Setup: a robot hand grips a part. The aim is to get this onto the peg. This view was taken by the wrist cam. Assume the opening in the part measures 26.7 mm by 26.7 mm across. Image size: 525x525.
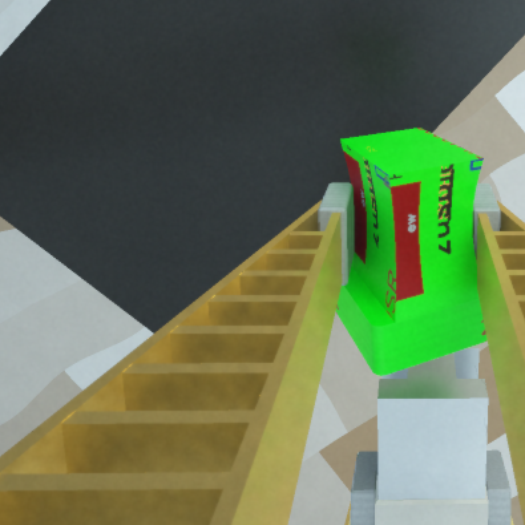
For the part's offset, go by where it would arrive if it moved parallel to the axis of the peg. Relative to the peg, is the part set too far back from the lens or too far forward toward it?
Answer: Too far forward toward the lens, 5.9 mm.

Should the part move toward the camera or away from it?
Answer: away

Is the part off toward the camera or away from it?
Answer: toward

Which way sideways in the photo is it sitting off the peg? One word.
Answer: left

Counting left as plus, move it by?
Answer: -4.4 mm

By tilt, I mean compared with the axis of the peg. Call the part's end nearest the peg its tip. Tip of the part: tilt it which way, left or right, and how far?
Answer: 2° to the left

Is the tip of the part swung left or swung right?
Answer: It's swung right.

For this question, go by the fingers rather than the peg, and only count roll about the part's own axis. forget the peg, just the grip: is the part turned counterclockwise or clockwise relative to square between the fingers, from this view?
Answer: counterclockwise

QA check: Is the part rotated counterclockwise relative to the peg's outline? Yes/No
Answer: Yes

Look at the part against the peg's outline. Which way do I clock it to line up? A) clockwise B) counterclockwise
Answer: A

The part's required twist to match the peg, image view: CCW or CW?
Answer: CW
